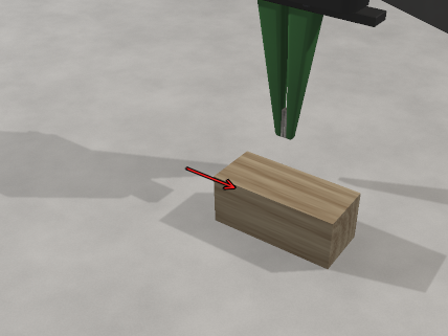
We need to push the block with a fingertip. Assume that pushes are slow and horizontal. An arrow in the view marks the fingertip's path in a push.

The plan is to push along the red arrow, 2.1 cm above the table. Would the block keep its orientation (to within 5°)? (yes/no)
yes
